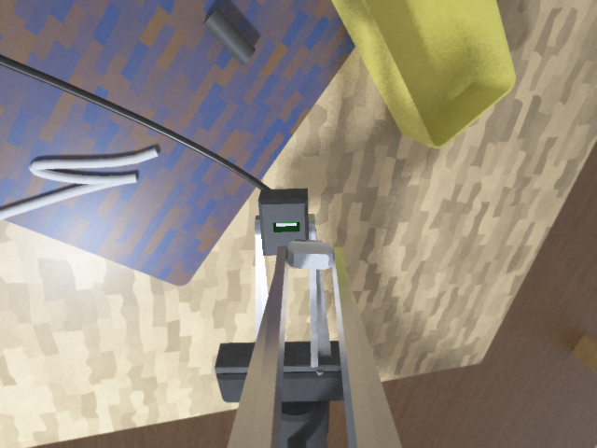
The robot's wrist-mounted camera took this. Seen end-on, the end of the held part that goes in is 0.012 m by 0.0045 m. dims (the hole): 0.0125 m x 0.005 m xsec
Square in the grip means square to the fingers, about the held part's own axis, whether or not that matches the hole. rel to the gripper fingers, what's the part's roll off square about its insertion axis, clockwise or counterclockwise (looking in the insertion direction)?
clockwise

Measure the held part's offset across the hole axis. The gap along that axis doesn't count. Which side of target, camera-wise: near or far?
Far.

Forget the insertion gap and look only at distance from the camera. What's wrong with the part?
Too far from the camera.

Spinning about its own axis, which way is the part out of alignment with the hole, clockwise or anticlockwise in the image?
It's out clockwise.

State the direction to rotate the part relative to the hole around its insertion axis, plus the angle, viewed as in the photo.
counterclockwise, 4°

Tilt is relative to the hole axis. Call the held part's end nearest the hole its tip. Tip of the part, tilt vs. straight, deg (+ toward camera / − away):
-16°

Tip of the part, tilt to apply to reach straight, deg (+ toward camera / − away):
16°

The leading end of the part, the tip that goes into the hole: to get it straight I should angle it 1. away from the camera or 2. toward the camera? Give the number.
2

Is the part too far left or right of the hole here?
right

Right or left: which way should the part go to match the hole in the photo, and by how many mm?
Left, 9.9 mm
